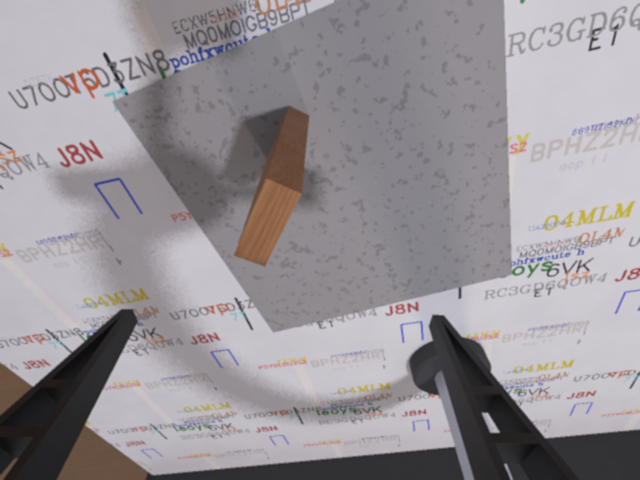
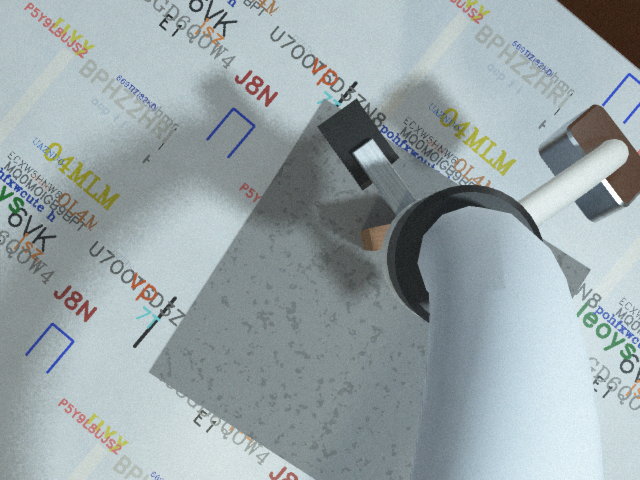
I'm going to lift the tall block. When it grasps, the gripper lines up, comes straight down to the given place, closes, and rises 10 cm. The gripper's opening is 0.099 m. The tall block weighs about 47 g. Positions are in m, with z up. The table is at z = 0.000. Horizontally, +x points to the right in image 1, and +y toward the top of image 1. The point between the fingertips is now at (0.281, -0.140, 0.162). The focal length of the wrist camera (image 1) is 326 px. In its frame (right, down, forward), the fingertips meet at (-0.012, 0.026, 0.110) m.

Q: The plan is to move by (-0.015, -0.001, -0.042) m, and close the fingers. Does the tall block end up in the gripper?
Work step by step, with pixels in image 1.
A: Open fingertips: (146, 243) and (371, 247)
Their height above the table: 0.121 m
Way in: clear.
Between the pads: nothing. They close 0.004 m short of it.
Answer: No
